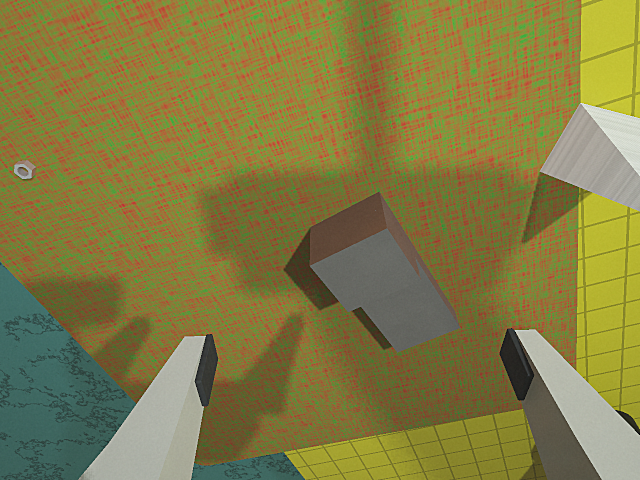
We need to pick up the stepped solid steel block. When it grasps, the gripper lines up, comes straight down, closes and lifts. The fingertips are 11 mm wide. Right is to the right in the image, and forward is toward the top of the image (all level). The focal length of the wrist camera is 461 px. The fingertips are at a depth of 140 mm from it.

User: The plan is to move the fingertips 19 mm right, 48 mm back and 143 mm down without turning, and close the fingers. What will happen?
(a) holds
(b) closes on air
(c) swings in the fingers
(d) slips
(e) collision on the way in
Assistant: d

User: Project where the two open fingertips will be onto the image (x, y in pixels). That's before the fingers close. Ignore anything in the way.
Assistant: (297, 216) and (438, 213)

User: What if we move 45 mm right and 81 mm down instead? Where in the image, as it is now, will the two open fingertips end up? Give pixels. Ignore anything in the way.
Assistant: (347, 202) and (543, 198)

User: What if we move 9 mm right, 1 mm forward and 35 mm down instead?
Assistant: (256, 268) and (496, 263)

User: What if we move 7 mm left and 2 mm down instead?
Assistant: (193, 340) and (477, 335)

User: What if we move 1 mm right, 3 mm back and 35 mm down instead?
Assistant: (235, 277) and (471, 272)

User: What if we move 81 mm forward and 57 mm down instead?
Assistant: (212, 17) and (504, 10)

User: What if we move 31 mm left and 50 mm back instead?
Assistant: (150, 436) and (387, 431)
